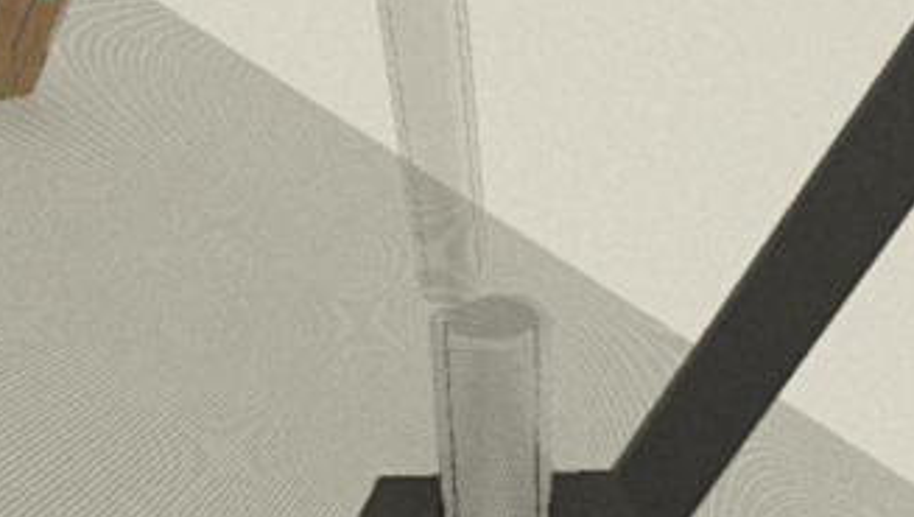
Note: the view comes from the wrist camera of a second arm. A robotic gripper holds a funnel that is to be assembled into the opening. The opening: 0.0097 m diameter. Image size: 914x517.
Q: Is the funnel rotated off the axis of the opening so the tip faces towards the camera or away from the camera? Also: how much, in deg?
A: towards, 2.4 deg

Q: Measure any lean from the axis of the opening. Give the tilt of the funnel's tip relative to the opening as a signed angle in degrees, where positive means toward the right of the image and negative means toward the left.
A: +3.6°

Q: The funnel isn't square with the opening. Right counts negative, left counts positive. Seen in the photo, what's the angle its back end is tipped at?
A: 3.6°

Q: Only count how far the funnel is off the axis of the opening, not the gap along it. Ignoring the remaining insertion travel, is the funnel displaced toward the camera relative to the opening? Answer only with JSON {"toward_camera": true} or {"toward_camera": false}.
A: {"toward_camera": true}

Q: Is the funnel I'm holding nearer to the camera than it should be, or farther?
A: It's nearer than it should be.

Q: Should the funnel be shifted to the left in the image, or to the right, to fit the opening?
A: It should be shifted to the right.

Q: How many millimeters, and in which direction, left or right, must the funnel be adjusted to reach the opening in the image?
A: 3.3 mm, right

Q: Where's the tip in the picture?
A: [455, 289]

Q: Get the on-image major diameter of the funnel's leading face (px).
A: 70 px

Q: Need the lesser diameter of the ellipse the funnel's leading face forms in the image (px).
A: 28 px

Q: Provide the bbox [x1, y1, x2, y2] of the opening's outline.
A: [444, 296, 537, 339]

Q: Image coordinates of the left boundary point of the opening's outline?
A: [444, 318]

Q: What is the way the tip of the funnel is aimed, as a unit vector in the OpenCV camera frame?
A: [0.05, 0.83, 0.56]

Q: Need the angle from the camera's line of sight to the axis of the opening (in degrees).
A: 62.7 deg

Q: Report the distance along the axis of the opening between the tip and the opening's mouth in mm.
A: 9.2 mm

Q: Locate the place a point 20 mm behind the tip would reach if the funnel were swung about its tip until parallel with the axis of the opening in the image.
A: [444, 68]

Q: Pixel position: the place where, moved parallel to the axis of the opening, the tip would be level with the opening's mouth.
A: [459, 376]
